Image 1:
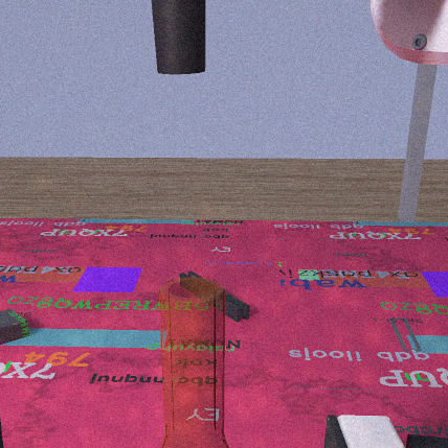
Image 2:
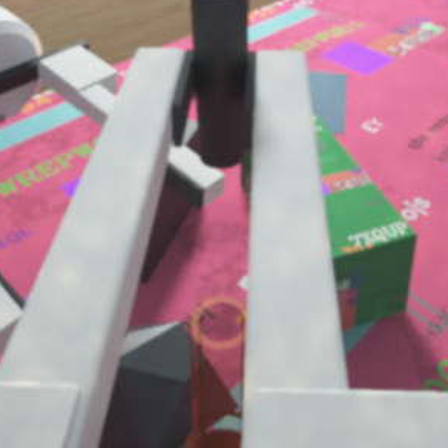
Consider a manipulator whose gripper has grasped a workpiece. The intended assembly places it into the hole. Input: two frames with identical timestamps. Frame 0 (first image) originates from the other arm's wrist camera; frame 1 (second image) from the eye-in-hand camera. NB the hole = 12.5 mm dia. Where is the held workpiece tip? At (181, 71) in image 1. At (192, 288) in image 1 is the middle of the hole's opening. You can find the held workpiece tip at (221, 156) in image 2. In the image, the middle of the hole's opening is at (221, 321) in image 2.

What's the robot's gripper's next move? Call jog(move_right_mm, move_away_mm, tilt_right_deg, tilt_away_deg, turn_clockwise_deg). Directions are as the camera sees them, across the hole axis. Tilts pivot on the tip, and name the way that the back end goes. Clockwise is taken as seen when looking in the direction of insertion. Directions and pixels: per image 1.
jog(1.6, 1.0, 1, 1, 0)
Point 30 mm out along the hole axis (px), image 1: (190, 173)
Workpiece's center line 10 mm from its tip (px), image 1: (179, 21)
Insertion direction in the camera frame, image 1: [0.01, 0.88, 0.48]
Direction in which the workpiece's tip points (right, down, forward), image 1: [0.02, 0.87, 0.50]
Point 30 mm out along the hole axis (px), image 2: (220, 235)
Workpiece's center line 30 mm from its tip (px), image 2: (220, 41)
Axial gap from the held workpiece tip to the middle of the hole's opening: 52.9 mm
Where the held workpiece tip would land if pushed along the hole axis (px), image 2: (222, 315)
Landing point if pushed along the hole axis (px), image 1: (186, 290)
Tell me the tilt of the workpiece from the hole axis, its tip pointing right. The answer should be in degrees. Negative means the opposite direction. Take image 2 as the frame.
+0.2
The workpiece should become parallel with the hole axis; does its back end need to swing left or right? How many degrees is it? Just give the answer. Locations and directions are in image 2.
Right, 0.2°
